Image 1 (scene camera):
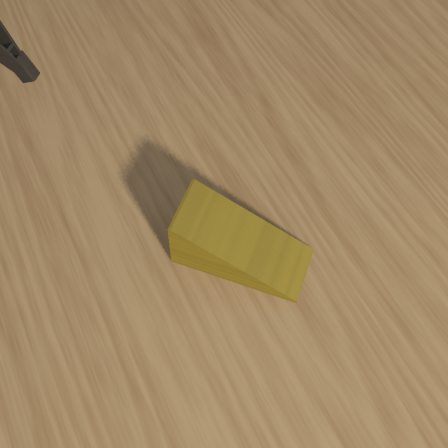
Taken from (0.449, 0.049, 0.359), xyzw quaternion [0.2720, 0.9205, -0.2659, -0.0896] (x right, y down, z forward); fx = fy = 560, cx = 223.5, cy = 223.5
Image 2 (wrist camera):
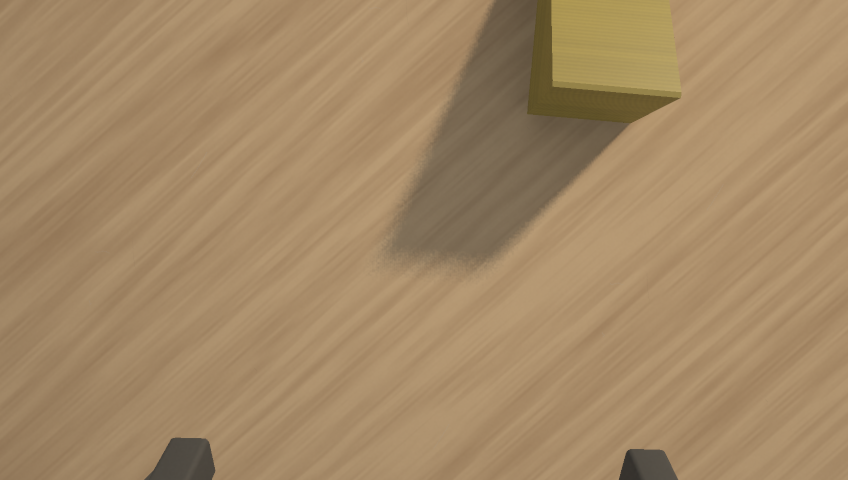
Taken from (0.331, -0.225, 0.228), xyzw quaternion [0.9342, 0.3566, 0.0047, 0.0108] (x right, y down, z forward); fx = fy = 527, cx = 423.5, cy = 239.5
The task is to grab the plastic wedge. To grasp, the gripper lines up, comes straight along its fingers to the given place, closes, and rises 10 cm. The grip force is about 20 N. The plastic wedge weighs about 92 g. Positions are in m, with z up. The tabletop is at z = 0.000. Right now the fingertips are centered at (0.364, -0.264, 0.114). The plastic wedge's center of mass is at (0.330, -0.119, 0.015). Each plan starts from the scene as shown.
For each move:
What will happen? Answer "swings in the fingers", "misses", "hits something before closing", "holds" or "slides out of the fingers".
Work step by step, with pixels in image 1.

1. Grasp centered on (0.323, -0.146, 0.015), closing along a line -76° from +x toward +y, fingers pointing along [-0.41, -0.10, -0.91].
Open fingertips: (170, 176) and (258, 244)
Their height above the table: 0.015 m
Way in: a finger hits the plastic wedge at (253, 248).
Answer: hits something before closing

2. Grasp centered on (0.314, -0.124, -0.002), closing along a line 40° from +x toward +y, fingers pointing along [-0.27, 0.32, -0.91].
Open fingertips: (222, 288) and (253, 192)
Their height above the table: -0.002 m
Way in: a finger hits the table at (246, 187).
Answer: hits something before closing
